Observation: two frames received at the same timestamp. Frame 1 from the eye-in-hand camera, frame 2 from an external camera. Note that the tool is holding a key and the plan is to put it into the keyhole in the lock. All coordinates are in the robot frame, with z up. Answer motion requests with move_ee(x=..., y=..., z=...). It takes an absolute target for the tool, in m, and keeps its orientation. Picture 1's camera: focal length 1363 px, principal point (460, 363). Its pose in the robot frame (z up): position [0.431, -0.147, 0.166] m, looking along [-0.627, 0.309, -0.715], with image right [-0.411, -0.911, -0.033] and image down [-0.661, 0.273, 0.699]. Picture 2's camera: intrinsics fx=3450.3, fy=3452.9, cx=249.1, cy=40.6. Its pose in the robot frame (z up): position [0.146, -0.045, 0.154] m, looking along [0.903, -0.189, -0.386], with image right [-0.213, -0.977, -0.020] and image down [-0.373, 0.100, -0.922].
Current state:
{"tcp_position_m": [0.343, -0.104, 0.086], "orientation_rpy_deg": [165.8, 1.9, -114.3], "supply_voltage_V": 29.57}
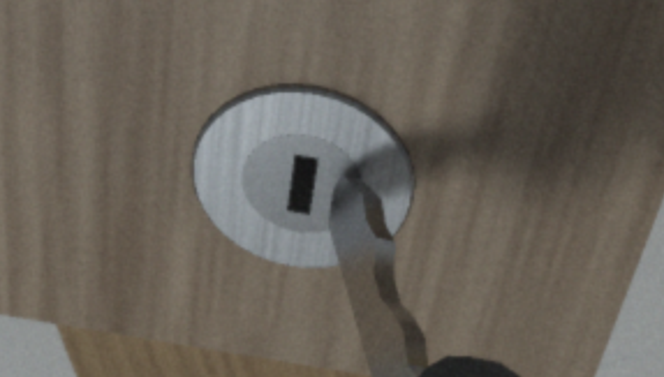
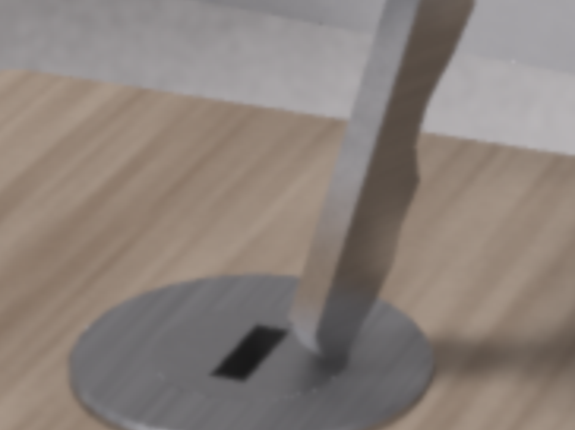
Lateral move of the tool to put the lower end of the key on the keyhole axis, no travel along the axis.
move_ee(x=0.345, y=-0.099, z=0.086)
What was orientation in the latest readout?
[165.8, 1.9, -114.3]
